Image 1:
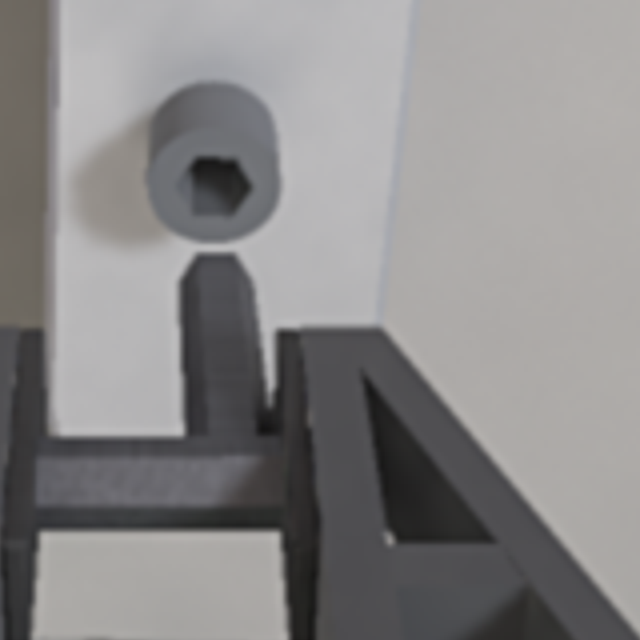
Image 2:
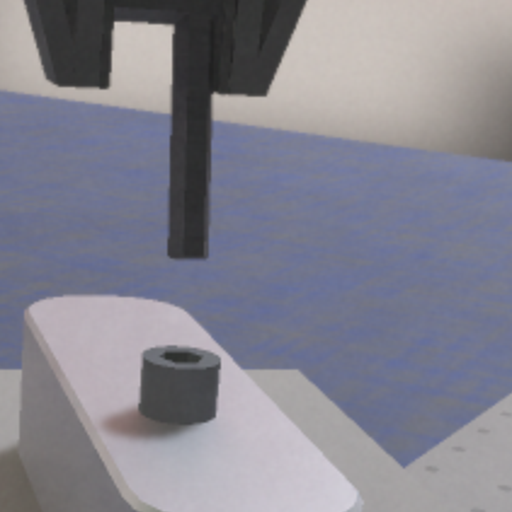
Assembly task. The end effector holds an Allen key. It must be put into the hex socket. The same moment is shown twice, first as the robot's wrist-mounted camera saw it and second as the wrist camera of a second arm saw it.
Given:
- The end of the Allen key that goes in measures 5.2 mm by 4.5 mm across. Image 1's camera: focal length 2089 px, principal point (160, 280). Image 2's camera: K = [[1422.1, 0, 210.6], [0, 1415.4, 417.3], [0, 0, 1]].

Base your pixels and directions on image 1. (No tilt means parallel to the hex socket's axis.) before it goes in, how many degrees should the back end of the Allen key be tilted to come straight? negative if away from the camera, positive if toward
-11°
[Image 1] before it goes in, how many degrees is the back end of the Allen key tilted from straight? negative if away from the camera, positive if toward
+11°
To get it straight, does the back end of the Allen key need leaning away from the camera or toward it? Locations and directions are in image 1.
Away from the camera
